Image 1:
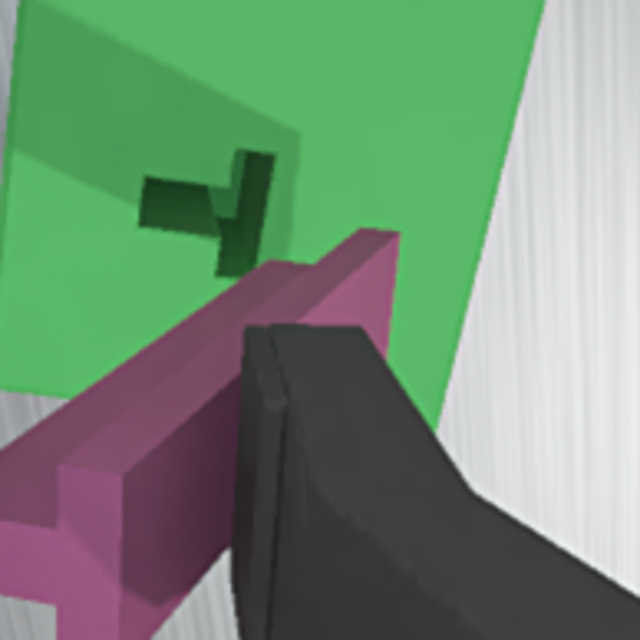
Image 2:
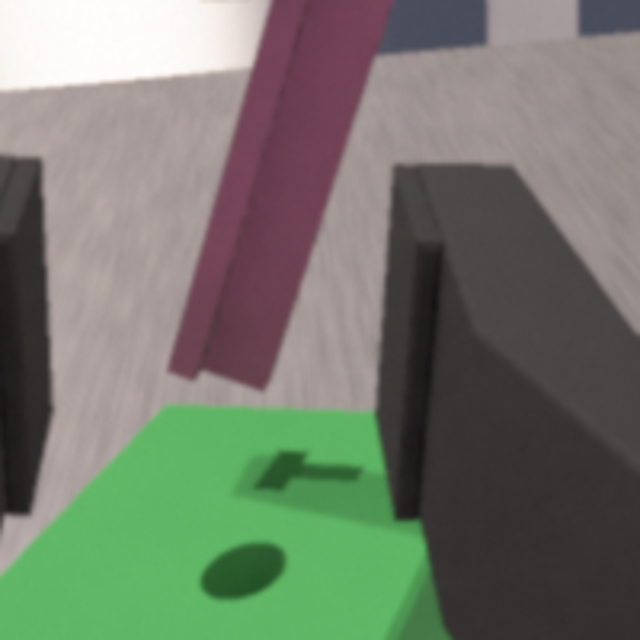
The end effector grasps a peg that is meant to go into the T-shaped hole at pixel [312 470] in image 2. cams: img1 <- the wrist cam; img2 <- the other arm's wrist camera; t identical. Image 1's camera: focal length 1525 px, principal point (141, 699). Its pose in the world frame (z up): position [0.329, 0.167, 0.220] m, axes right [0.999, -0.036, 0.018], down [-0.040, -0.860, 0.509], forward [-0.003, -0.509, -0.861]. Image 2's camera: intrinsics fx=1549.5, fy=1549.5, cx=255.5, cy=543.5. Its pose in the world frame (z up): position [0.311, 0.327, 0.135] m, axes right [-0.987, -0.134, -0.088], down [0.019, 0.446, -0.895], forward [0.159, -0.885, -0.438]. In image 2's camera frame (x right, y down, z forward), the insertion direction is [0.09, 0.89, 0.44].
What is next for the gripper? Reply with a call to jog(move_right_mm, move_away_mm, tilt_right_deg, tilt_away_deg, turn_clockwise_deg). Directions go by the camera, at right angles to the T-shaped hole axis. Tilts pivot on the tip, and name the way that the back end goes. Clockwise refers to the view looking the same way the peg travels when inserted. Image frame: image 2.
jog(11.4, -7.5, -21, 7, 7)
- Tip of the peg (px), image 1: (329, 291)
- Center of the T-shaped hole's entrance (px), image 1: (202, 211)
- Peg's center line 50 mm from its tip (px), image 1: (166, 433)
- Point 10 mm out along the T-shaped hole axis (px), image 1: (207, 233)
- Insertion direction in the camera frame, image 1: [-0.02, -0.51, 0.86]
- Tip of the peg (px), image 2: (222, 369)
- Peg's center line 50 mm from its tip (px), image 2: (328, 22)
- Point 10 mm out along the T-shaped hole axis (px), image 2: (307, 404)
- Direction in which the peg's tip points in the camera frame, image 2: [-0.28, 0.81, 0.51]
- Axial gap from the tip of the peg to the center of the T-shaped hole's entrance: 13.5 mm
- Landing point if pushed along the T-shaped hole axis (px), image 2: (231, 457)
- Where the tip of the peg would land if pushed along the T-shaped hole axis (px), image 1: (314, 257)

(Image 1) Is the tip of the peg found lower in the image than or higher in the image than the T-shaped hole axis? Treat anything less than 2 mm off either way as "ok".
Lower

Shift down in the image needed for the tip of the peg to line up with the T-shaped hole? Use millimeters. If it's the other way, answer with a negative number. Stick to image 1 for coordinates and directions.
-5.1
